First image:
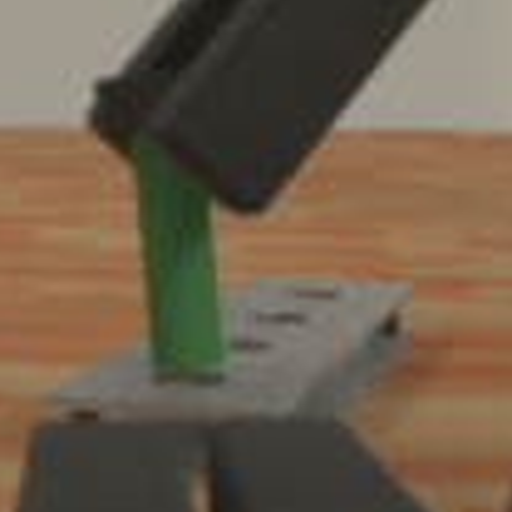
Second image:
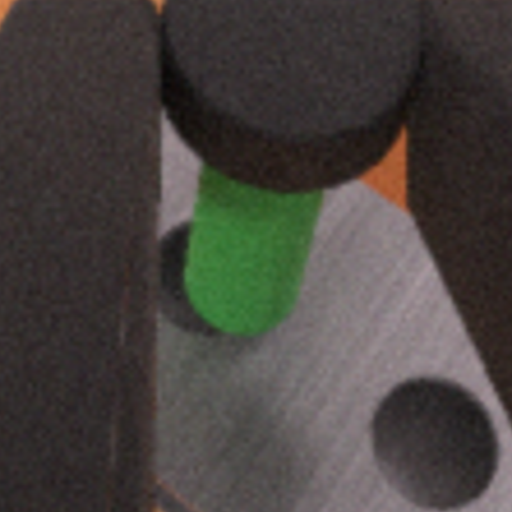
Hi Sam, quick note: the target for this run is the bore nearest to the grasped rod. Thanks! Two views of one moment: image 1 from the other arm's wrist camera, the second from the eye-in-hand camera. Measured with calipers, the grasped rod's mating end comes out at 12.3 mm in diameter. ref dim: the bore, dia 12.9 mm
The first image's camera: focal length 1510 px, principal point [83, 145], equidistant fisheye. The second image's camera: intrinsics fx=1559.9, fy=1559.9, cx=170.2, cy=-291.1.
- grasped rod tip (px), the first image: [187, 363]
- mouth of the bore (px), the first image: [188, 379]
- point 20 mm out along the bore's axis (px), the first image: [188, 258]
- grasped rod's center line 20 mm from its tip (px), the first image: [177, 244]
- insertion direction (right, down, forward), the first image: [0.01, 1.00, 0.07]
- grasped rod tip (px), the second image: [242, 278]
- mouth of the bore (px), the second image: [207, 274]
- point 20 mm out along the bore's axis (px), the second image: [210, 196]
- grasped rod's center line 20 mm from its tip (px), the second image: [261, 185]
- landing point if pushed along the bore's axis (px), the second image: [241, 284]
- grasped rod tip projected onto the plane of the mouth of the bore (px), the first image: [187, 373]

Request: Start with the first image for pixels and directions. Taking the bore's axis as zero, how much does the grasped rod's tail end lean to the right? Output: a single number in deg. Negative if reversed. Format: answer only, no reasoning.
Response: -5

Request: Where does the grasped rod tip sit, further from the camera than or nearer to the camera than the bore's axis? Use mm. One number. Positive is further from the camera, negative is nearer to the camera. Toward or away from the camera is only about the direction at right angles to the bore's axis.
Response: 3.9

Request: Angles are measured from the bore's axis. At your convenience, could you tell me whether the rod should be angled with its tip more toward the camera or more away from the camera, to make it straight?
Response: Away

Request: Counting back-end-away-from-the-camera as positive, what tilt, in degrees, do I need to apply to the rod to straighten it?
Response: -2 degrees

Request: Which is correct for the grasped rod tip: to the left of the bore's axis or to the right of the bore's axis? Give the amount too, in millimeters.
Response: left, 0.2 mm

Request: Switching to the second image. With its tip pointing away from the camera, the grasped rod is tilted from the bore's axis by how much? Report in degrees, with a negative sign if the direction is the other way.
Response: -4

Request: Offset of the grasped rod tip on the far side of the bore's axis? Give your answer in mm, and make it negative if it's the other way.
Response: -0.7
